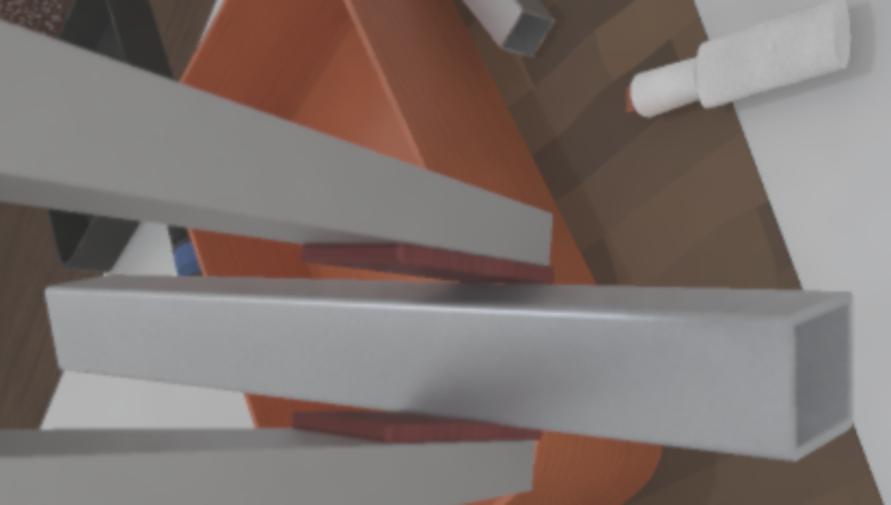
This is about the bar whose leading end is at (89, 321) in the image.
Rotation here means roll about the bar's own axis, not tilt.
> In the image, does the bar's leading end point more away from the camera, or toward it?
Away

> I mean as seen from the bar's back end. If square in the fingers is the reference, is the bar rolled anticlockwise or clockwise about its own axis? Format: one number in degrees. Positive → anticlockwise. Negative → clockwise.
14.2

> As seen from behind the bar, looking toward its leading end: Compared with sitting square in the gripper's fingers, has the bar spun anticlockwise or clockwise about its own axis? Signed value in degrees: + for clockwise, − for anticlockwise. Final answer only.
-14.2

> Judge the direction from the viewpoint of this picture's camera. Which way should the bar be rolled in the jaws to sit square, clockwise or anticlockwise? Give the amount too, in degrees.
14.2 degrees clockwise

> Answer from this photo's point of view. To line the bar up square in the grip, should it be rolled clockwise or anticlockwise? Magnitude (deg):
14.2 degrees clockwise
